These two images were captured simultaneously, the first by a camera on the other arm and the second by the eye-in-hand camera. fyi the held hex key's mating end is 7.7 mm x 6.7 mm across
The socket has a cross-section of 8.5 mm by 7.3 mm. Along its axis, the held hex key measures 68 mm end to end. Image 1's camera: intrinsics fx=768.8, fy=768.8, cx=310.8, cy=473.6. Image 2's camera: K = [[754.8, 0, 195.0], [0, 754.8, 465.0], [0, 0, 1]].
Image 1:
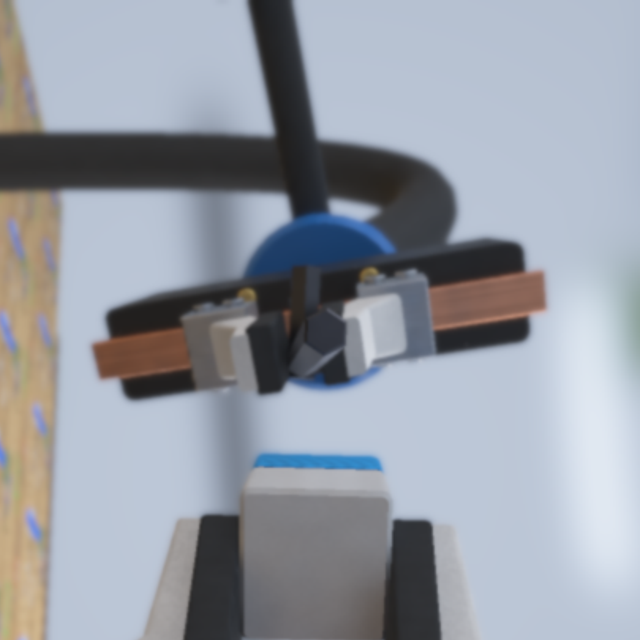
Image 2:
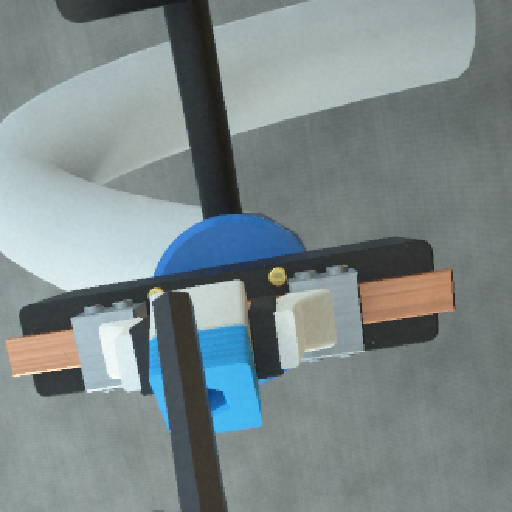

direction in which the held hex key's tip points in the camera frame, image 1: [0.07, 0.07, -1.00]
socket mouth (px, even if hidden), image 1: x=316, y=519
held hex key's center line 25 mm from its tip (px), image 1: x=313, y=347
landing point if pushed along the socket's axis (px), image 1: x=325, y=332
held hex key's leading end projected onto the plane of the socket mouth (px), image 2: x=172, y=298
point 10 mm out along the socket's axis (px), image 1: x=317, y=503
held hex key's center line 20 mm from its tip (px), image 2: x=187, y=398
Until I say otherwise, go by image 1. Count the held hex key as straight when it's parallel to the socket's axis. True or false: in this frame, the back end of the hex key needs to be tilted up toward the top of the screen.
True
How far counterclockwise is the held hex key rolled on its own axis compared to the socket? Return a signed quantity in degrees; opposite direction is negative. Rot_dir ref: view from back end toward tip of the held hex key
2
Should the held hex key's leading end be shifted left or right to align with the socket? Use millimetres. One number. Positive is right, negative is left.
-1.4
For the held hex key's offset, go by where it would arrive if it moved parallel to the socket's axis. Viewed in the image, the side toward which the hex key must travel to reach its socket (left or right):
Left
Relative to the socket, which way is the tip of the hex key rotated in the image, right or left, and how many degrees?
Right, 5 degrees
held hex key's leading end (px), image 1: x=325, y=331
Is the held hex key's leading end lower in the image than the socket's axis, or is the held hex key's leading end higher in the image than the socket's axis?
higher
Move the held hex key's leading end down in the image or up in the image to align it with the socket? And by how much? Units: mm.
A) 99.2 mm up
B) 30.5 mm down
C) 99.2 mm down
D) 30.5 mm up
B
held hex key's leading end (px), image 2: x=172, y=301
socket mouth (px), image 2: x=207, y=402
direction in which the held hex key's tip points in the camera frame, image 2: [-0.14, -0.89, 0.43]
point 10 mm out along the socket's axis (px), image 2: x=209, y=441
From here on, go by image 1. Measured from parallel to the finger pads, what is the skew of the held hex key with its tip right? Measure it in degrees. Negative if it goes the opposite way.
10
